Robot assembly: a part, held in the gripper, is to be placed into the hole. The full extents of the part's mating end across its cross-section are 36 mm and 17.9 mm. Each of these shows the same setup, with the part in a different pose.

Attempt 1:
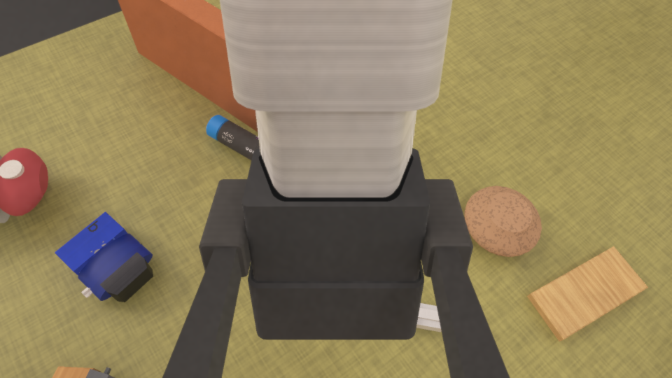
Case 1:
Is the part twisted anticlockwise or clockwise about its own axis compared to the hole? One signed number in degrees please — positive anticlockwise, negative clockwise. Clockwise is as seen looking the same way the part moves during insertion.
0
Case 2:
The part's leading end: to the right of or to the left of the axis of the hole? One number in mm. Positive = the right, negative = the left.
0.0
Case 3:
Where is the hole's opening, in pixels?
x=336, y=175

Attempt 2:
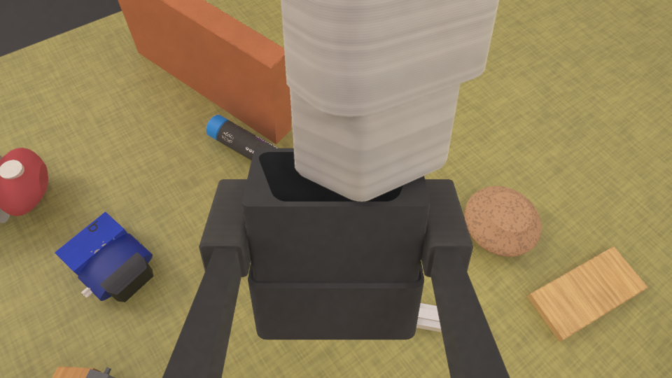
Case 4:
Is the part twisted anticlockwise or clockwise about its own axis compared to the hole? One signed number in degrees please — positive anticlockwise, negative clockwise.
34
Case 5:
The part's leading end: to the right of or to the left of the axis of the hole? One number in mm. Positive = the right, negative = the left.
10.1
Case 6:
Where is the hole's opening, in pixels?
x=336, y=175

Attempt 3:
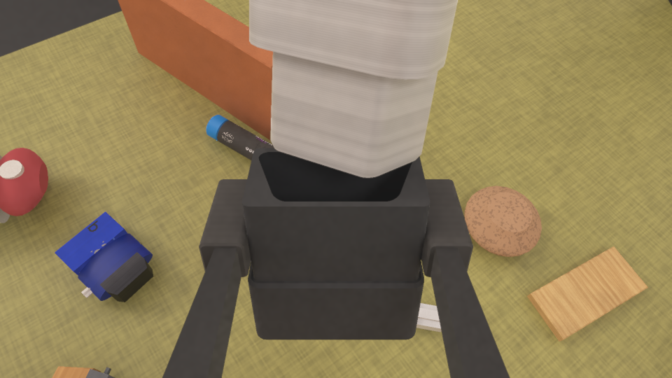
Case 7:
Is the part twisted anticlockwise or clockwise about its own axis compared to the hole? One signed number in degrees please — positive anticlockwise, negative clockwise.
-27
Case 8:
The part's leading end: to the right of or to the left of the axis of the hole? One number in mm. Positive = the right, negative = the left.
0.0
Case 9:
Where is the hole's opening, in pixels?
x=336, y=175

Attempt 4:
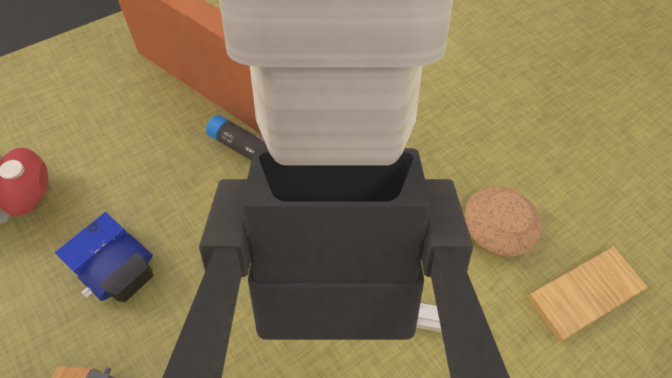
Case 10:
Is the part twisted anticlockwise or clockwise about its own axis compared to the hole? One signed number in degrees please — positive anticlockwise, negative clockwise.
0
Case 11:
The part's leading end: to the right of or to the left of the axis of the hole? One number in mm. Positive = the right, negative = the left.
0.0
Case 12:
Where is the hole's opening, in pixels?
x=336, y=175

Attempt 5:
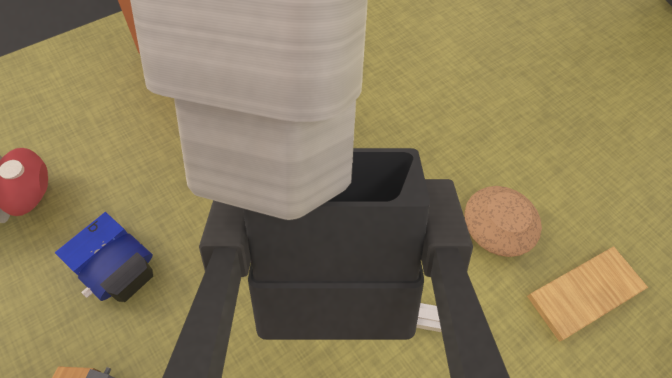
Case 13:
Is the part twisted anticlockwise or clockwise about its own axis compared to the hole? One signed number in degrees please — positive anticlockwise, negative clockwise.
-21
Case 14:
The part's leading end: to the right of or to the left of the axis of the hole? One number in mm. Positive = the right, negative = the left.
-16.8
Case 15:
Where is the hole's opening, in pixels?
x=336, y=175

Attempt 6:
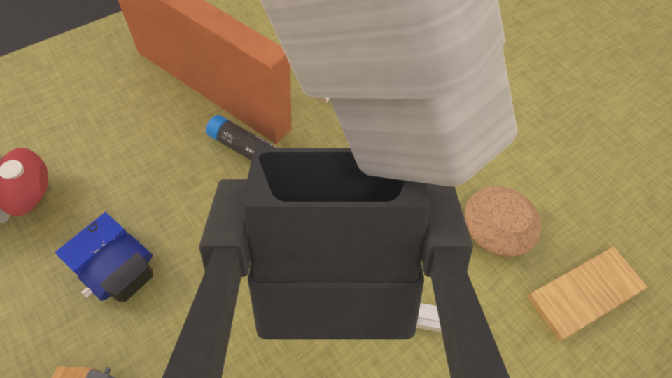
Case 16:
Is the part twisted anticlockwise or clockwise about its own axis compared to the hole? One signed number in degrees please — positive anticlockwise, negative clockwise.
-35
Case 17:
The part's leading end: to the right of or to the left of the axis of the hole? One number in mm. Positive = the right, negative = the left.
19.4
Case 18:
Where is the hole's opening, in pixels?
x=336, y=175

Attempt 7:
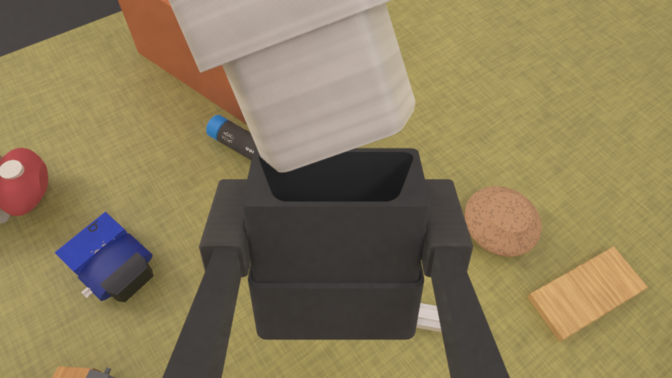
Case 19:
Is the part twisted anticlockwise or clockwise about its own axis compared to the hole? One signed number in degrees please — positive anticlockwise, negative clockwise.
4
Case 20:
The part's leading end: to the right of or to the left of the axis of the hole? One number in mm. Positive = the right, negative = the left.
0.7
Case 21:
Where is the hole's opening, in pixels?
x=336, y=175

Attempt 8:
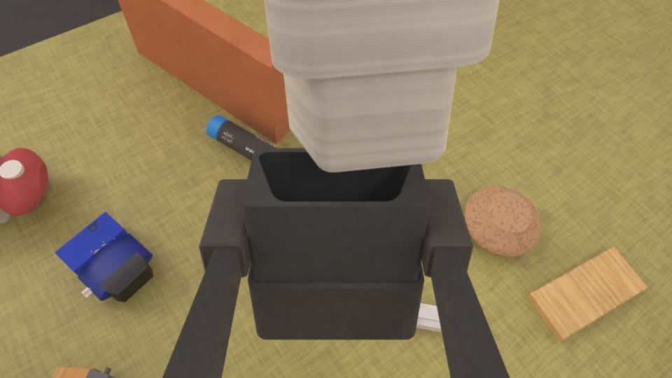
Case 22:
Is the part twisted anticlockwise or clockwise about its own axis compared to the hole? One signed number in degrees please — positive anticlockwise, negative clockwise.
7
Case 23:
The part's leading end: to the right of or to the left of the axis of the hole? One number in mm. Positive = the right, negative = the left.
8.4
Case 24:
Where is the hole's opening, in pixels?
x=336, y=175
